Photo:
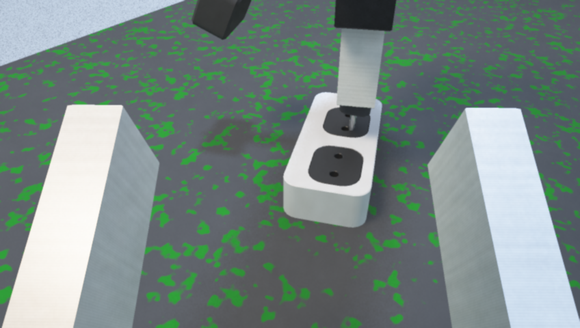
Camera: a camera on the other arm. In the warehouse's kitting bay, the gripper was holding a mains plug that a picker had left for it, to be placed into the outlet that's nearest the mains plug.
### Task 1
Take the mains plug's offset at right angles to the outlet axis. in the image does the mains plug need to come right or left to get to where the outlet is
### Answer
left
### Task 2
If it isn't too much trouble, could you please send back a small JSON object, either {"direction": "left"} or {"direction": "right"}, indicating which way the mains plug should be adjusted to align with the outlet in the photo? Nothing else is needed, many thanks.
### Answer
{"direction": "left"}
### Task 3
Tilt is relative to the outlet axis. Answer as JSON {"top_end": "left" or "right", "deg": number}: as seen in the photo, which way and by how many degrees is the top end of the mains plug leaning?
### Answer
{"top_end": "right", "deg": 3}
